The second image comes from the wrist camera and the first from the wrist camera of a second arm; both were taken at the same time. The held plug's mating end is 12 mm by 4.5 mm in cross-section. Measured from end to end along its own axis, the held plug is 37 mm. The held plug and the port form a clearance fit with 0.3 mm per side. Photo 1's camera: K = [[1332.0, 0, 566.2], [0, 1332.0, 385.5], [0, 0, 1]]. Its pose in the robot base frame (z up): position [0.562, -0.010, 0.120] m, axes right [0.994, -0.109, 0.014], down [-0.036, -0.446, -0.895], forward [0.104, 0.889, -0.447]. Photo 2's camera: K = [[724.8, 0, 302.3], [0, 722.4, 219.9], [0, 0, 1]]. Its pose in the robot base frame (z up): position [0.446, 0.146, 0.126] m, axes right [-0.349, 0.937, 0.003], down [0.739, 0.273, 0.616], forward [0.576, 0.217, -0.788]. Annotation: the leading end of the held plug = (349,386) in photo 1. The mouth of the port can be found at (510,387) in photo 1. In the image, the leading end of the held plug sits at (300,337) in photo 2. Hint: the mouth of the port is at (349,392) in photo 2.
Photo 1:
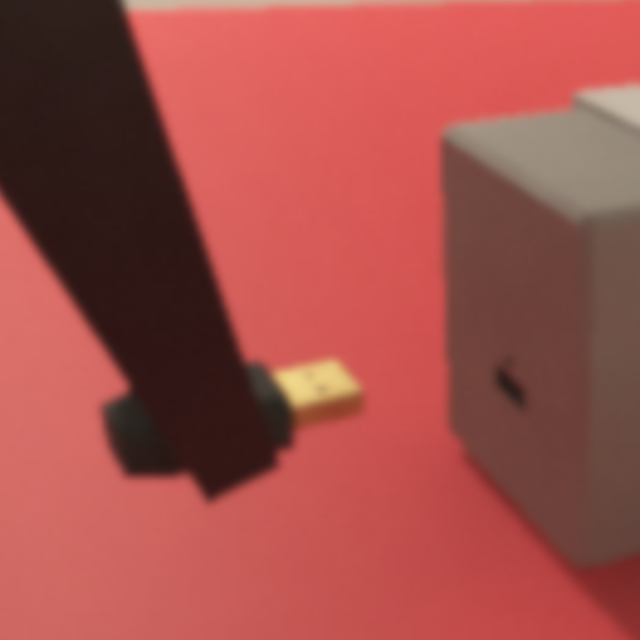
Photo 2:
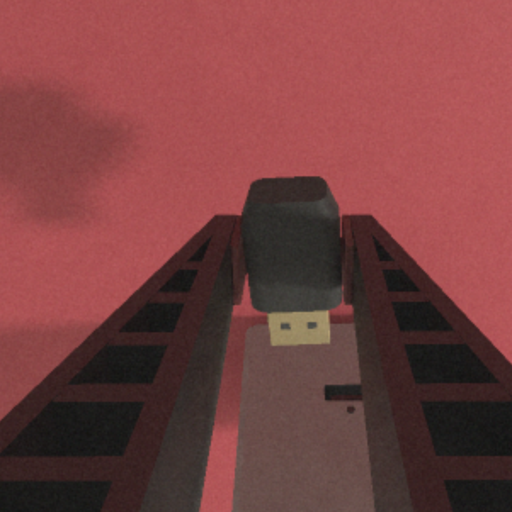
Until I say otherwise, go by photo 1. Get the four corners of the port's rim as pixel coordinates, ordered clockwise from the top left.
(495,361), (525,388), (525,413), (495,385)
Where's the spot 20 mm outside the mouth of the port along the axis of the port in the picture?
(407,409)
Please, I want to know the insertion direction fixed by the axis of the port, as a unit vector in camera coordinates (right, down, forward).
[0.89, -0.20, 0.42]
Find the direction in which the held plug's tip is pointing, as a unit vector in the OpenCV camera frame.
[0.87, -0.21, 0.45]
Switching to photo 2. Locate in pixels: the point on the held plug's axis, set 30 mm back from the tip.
(290,222)
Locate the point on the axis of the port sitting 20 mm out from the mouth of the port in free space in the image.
(351,337)
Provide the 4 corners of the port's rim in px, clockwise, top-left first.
(324,384), (374,383), (375,400), (324,401)
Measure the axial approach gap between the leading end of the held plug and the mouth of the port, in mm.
34 mm
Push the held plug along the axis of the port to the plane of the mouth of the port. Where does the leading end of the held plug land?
(303,436)
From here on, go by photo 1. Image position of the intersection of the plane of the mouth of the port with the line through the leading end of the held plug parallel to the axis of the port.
(538,348)
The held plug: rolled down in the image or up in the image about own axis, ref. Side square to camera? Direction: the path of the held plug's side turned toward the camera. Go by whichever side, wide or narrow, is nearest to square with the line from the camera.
Down
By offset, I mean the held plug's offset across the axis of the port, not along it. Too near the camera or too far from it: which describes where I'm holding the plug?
Too near the camera.
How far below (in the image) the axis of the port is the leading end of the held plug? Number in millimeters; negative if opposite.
-6
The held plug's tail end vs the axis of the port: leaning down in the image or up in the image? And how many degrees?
Down, 1°
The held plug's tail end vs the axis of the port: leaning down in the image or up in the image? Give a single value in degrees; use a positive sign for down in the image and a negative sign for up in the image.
+1
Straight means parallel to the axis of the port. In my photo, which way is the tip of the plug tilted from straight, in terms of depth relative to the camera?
Away from the camera
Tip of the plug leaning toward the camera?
No
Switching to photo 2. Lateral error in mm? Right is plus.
-11 mm
